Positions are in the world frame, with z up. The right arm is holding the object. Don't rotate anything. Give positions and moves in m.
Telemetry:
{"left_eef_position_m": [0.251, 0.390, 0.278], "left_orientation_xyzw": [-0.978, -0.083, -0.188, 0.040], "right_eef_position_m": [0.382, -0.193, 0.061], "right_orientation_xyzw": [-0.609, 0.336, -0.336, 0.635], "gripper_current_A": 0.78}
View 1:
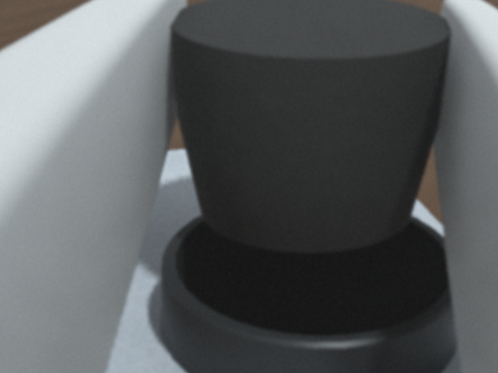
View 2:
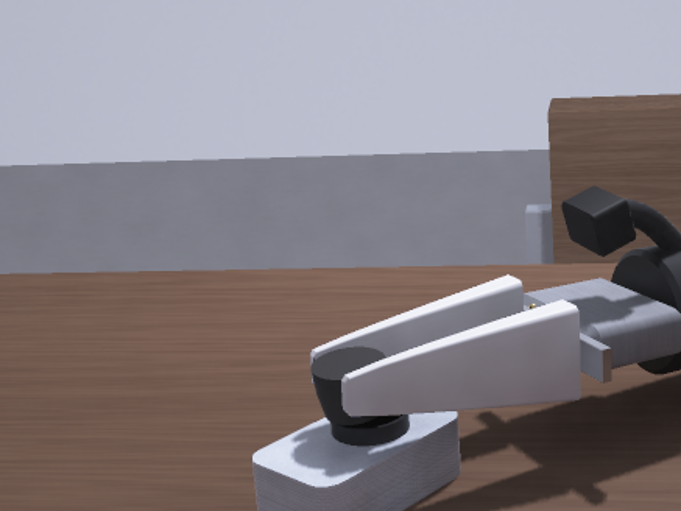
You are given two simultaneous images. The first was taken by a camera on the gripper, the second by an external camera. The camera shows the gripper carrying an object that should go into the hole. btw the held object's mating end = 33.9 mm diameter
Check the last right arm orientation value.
[-0.609, 0.336, -0.336, 0.635]
